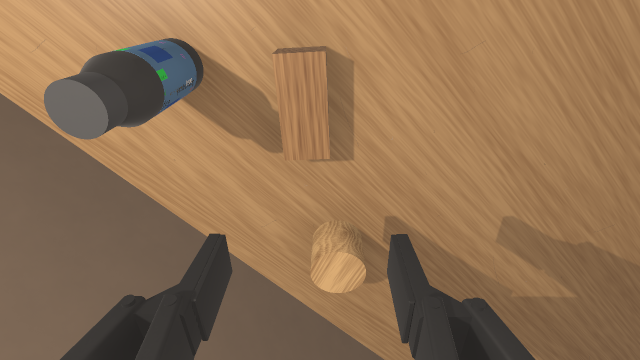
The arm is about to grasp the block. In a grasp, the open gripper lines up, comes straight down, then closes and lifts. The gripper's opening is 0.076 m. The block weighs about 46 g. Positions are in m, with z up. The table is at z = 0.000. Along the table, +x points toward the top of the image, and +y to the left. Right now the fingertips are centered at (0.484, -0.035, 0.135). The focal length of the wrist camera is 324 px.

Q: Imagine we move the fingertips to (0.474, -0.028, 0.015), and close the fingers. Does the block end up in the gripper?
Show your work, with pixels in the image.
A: Open fingertips: (261, 162) and (354, 161)
Their height above the table: 0.015 m
Way in: clear.
The fingers overlap it by 0.013 m from their tips.
Width at the pads: 0.035 m
Once gripped, the pads press on it head-on.
Weight: about 46 g
Center of mass: (304, 104), 0.038 m horizontally from the middle of where it's gripped
The pads can hold that.
Answer: Yes.
